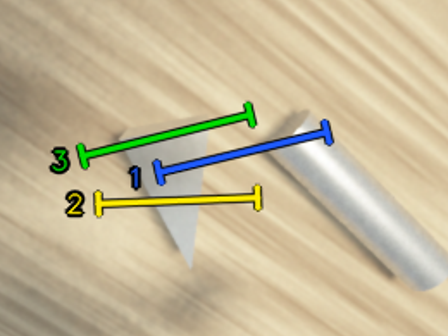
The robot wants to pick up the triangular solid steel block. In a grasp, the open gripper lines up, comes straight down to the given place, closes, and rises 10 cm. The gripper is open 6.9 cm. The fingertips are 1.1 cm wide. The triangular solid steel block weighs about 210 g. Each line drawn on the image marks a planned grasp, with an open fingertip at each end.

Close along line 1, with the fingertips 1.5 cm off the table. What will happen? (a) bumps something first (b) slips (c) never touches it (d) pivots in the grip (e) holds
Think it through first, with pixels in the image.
Open fingertips: (159, 172) and (327, 132)
Way in: a finger hits the triangular solid steel block at (150, 195).
Answer: a
